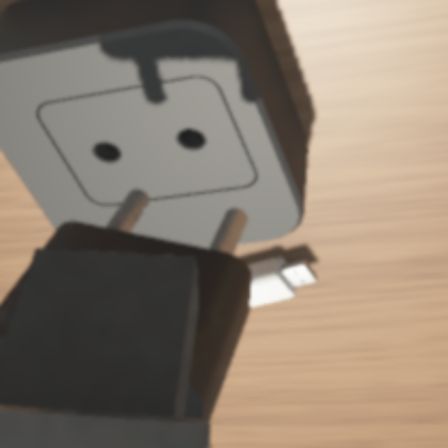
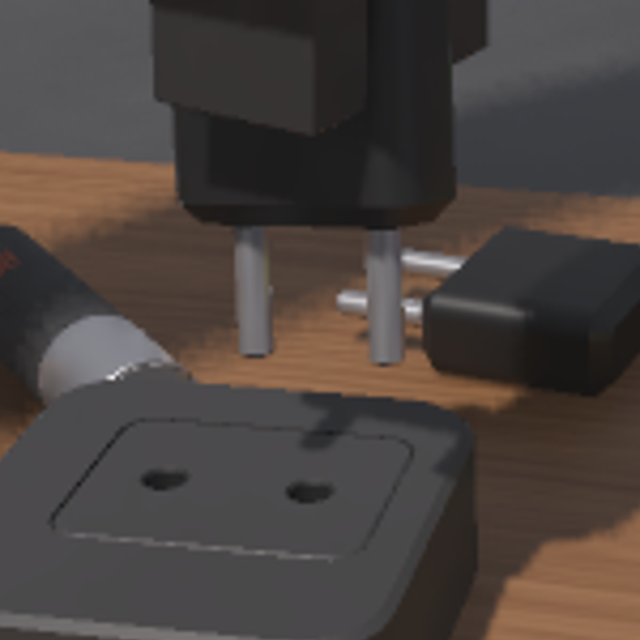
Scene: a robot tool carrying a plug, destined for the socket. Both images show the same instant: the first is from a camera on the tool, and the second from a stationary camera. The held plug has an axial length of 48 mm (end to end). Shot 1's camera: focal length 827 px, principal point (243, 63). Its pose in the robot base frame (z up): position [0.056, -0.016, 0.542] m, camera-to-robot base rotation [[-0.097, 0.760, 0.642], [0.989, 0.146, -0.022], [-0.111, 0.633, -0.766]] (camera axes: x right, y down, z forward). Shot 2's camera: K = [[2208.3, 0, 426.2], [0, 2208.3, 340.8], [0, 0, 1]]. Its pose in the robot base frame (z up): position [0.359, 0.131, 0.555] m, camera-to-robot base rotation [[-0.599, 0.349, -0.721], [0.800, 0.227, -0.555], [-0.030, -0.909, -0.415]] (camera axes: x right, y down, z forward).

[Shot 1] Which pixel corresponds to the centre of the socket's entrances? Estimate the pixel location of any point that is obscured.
(148, 146)

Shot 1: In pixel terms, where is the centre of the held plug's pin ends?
(187, 206)

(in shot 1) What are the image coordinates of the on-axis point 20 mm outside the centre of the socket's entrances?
(127, 221)

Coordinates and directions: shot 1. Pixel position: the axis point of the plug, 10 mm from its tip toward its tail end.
(169, 238)

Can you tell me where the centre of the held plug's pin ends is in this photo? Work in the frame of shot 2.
(321, 359)

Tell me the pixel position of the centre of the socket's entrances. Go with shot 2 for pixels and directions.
(236, 484)

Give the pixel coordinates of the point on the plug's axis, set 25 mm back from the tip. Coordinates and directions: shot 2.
(312, 151)

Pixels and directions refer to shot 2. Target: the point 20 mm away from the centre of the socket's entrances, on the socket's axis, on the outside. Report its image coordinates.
(226, 338)

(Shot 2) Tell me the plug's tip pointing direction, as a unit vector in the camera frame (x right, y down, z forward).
[0.04, 0.99, 0.15]

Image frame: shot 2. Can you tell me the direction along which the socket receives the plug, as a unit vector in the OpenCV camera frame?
[0.03, 0.91, 0.42]

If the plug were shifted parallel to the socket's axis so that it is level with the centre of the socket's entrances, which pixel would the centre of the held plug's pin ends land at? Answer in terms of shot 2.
(328, 492)

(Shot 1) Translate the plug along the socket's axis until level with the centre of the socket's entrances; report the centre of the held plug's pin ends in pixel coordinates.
(202, 137)

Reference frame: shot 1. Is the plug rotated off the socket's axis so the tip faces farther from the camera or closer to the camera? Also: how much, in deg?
Farther, 12 degrees

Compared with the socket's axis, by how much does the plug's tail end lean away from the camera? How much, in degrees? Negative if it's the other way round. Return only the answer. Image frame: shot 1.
-12

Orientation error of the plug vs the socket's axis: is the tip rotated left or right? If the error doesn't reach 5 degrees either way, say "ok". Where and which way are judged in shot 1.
Right

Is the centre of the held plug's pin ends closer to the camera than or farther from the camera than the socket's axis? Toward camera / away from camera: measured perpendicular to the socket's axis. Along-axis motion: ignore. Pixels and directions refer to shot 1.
Closer

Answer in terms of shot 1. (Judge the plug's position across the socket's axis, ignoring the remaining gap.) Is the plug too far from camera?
No

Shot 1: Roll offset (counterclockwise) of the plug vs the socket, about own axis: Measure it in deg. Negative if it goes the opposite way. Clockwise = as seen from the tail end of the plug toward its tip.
-18

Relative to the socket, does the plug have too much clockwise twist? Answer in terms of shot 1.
Yes.

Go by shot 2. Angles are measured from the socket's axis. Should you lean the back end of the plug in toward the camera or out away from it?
toward

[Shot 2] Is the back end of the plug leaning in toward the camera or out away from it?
away
